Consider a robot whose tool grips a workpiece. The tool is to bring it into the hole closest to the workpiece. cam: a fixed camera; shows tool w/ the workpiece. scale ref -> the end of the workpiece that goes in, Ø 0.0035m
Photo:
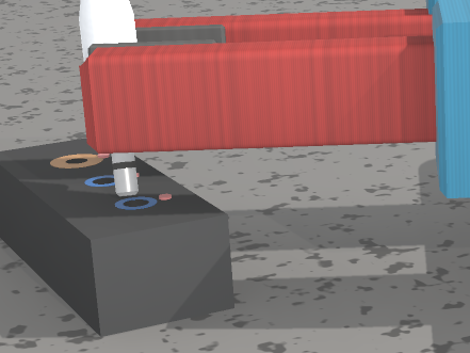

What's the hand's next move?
Tilt the workpiece's upper end 18.0° to the near side, pivoting on its leading end. Shift the workpiece 1.2 mm right and 2.8 mm to the near side. Then slide it straight in.
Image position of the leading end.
(127, 195)
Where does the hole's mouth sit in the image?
(135, 203)
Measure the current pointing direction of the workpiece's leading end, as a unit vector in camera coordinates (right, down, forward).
[0.11, 0.99, 0.03]
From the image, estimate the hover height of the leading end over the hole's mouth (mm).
0.5
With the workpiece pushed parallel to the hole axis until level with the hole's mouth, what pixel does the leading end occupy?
(128, 198)
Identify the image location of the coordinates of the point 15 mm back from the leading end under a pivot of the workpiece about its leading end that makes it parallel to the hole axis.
(118, 101)
